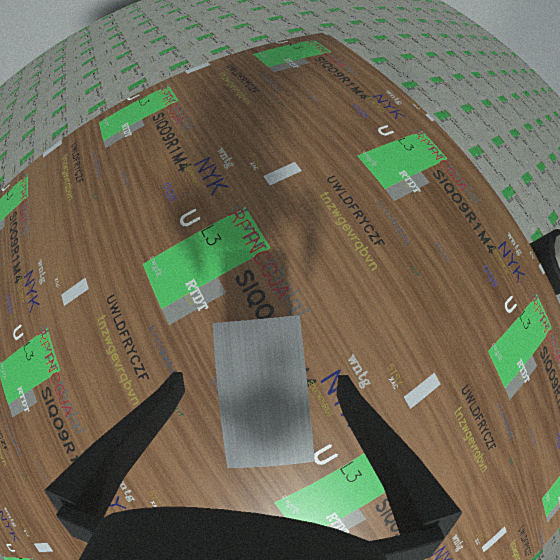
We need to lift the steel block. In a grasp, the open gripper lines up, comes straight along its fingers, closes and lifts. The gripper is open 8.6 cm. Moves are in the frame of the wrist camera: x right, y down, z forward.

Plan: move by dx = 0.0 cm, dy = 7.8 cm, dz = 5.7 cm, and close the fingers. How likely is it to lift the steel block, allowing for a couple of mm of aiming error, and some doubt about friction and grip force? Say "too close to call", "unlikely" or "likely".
unlikely
